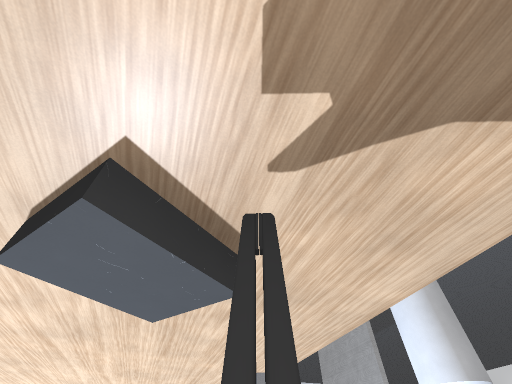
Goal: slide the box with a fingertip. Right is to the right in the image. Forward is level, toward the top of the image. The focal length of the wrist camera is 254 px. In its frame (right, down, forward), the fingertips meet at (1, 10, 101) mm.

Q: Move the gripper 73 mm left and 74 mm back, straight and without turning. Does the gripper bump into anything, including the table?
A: Yes
